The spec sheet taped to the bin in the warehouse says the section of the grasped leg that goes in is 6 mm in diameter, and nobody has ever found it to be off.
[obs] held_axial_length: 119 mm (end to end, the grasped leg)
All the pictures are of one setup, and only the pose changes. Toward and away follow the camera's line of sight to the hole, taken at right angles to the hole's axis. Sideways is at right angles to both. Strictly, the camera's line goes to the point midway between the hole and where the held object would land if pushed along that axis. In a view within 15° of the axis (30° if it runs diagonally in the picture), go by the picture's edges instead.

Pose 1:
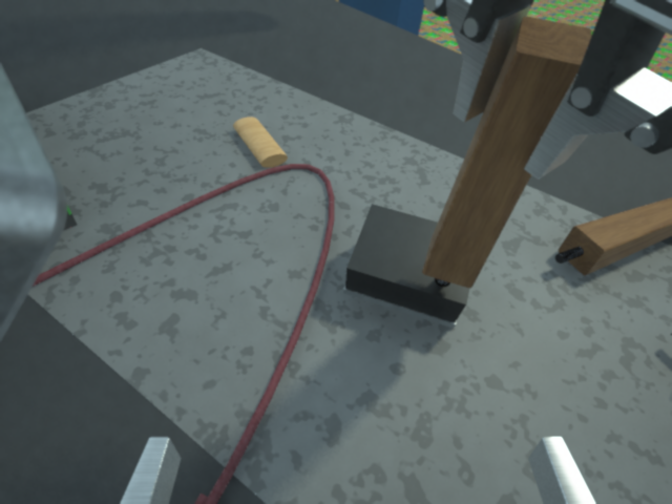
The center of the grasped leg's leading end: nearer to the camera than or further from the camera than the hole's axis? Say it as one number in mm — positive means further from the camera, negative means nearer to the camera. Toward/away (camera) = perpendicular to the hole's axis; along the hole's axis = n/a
0.0
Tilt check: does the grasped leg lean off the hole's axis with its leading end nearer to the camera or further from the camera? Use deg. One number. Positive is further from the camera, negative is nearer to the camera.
0
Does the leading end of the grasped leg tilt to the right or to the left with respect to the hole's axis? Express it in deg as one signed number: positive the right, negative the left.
0
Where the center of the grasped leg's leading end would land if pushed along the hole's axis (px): (442, 279)
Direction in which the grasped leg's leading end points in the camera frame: [-0.02, 0.54, 0.84]

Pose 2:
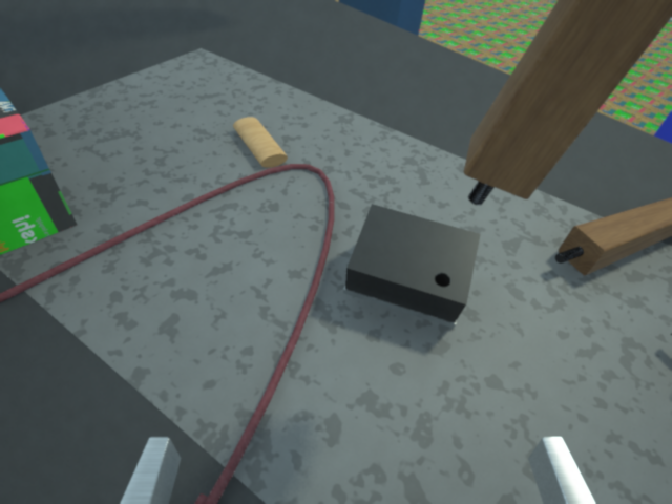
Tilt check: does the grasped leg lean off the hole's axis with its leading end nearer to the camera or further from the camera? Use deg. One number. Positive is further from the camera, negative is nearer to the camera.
-7
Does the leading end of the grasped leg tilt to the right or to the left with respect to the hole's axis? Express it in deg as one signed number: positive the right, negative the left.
-8
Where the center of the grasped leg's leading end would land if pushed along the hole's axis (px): (439, 279)
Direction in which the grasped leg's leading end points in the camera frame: [-0.20, 0.56, 0.80]

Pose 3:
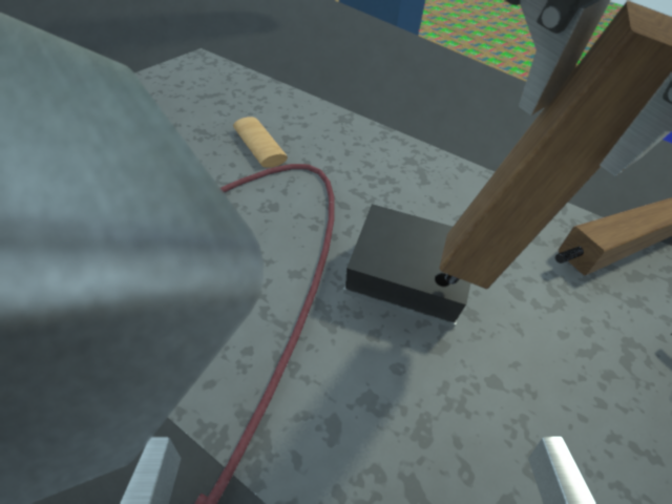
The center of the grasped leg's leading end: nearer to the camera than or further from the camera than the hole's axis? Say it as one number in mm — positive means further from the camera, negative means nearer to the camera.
-1.9
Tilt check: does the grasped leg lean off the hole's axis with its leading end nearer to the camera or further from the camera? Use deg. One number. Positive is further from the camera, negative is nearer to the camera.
-6
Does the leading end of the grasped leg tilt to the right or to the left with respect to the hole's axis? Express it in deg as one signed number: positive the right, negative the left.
-8
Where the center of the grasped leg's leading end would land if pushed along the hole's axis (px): (447, 286)
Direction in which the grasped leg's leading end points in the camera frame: [-0.19, 0.54, 0.82]

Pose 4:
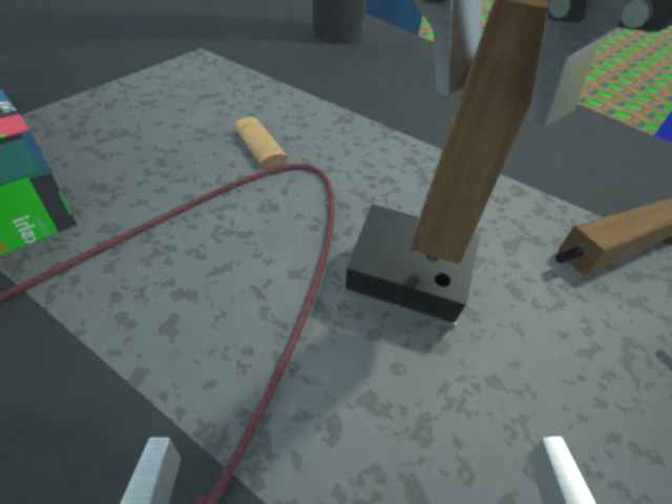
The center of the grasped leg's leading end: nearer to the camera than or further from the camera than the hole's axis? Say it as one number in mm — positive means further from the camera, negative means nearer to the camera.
3.7
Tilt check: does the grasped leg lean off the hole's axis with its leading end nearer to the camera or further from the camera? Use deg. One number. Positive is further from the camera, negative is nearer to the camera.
0
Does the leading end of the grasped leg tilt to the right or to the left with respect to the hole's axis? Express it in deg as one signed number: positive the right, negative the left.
0
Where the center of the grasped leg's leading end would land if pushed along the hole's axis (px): (428, 266)
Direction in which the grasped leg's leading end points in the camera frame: [-0.02, 0.54, 0.84]

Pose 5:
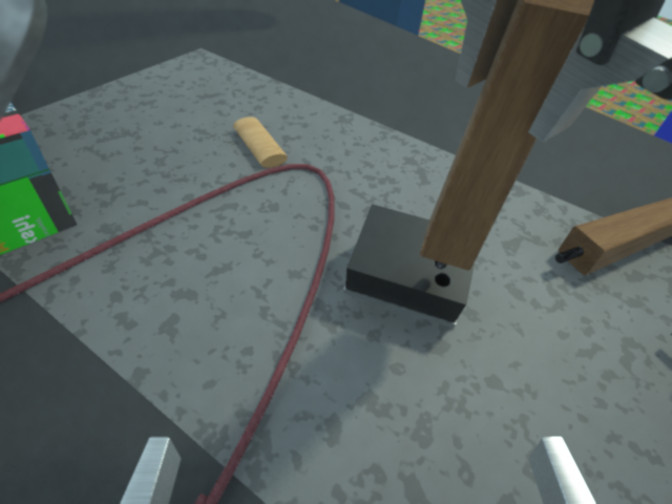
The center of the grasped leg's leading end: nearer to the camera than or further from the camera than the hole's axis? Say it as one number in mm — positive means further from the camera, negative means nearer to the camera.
2.4
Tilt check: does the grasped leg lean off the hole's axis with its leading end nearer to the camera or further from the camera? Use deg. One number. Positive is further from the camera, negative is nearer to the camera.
-2
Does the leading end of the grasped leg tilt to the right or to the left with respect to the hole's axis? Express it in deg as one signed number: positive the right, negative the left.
0
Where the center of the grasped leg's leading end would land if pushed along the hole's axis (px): (436, 272)
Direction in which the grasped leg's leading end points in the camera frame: [-0.04, 0.57, 0.82]

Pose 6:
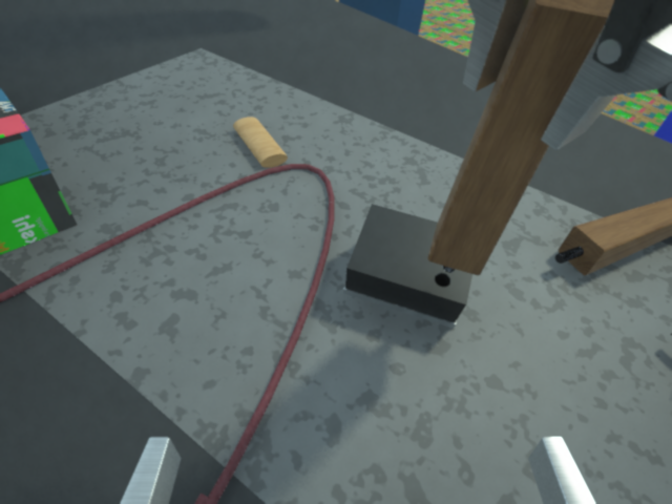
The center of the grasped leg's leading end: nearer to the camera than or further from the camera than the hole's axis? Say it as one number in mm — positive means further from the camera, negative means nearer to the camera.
0.2
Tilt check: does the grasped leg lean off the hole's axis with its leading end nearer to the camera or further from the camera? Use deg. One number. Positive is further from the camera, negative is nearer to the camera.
0
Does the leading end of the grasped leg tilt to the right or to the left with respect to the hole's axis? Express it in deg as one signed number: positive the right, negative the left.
0
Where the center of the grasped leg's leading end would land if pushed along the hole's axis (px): (443, 279)
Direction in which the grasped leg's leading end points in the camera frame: [-0.02, 0.54, 0.84]

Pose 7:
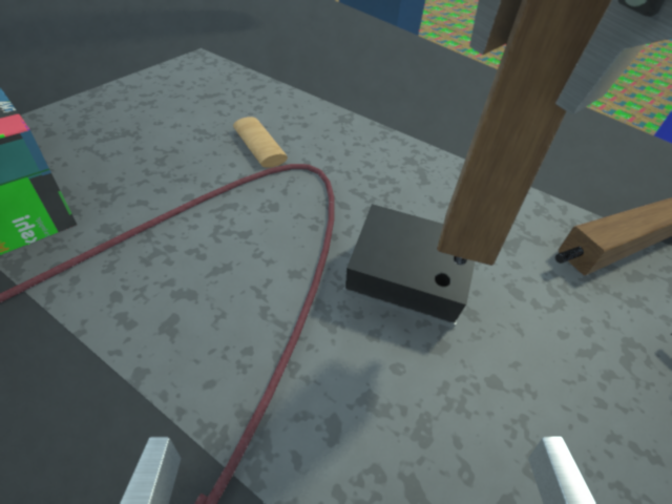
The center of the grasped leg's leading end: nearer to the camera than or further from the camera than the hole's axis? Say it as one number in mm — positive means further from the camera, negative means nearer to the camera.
-1.4
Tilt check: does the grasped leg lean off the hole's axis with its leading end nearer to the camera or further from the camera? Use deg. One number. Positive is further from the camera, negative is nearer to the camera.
-1
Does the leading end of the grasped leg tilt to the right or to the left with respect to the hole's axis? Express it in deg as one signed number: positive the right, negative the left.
2
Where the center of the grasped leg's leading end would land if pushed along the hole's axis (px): (447, 284)
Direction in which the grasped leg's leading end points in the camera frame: [0.01, 0.57, 0.82]

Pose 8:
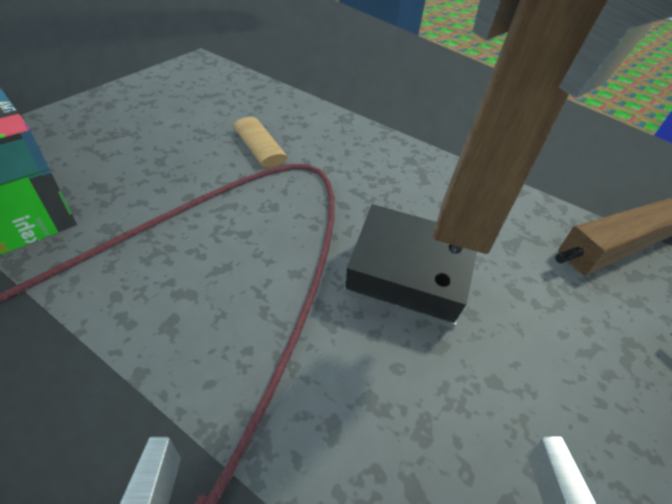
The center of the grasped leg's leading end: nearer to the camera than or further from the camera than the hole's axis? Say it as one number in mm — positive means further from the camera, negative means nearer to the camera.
1.5
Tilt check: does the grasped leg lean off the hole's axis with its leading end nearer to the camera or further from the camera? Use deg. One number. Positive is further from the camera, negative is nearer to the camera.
-1
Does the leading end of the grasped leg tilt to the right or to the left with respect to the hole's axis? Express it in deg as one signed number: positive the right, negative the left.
1
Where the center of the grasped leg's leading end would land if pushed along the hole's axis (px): (442, 276)
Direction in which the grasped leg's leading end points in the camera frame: [-0.01, 0.55, 0.83]
